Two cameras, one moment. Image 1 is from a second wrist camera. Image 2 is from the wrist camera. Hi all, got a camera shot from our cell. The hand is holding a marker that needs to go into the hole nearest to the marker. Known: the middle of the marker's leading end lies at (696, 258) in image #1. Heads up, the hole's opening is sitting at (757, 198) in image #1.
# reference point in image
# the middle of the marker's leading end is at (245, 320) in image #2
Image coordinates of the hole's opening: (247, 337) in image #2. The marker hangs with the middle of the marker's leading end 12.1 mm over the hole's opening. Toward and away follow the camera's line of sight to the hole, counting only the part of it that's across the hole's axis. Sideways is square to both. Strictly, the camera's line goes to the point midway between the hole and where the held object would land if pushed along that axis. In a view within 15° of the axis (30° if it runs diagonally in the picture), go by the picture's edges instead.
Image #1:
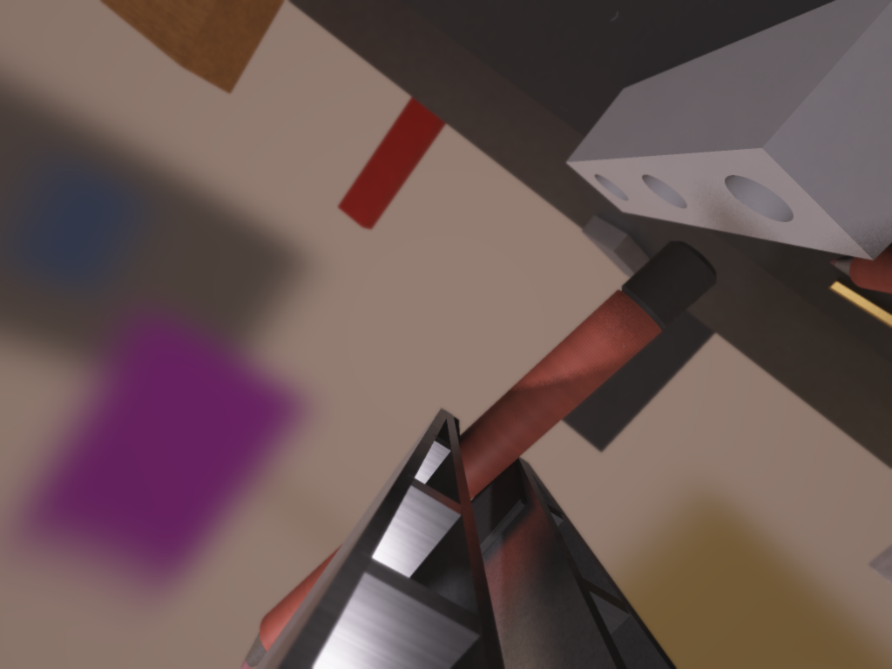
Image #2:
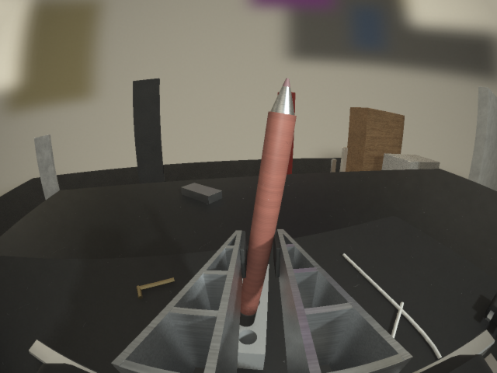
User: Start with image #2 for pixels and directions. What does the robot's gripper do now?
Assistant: Swing the marker's back end 7° left, pivoting on its leading end. Shift the marker 1 mm right and 5 mm to the near side. Then push it straight in.
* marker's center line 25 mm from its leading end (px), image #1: (593, 351)
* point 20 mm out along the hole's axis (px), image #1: (672, 292)
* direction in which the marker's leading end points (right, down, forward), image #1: [0.70, -0.69, -0.20]
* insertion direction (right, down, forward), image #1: [0.61, -0.76, -0.22]
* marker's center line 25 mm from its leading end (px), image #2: (250, 296)
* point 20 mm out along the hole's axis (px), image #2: (247, 320)
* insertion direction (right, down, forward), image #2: [-0.01, 0.94, 0.33]
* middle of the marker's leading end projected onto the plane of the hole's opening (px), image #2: (245, 330)
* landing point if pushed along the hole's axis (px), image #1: (745, 204)
